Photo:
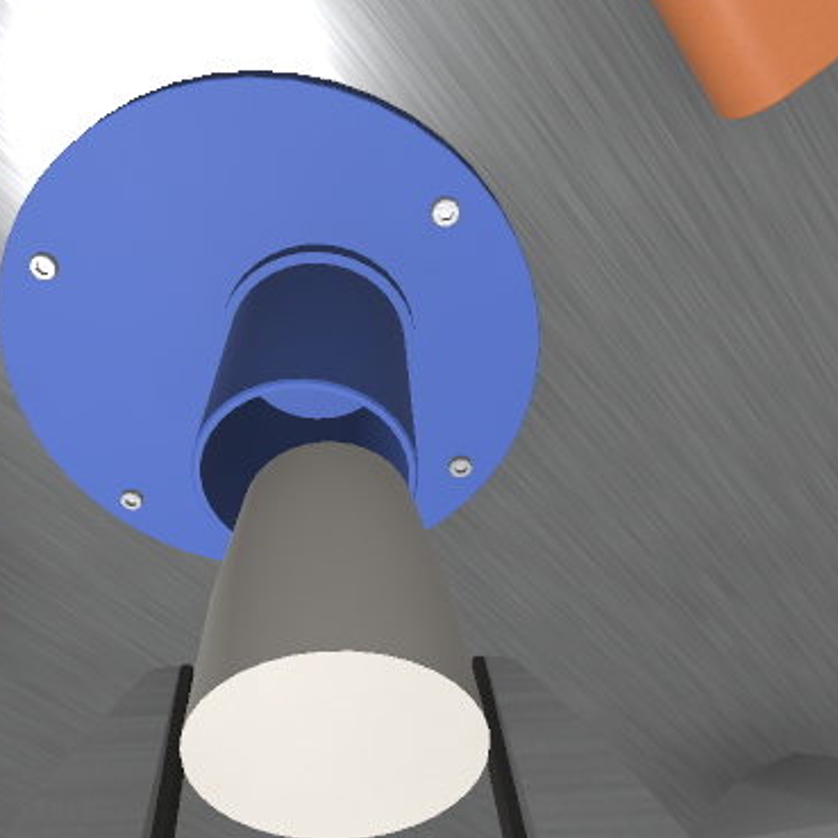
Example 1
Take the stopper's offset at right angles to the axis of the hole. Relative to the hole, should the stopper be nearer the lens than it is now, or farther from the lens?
Nearer
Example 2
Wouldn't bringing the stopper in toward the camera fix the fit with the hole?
Yes
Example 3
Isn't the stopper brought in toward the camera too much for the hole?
No
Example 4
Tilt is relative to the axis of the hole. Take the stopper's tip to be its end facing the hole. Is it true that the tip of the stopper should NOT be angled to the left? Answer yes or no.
yes
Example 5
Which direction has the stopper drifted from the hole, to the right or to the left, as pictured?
It has drifted to the right.
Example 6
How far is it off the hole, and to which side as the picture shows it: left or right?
3.9 mm to the right
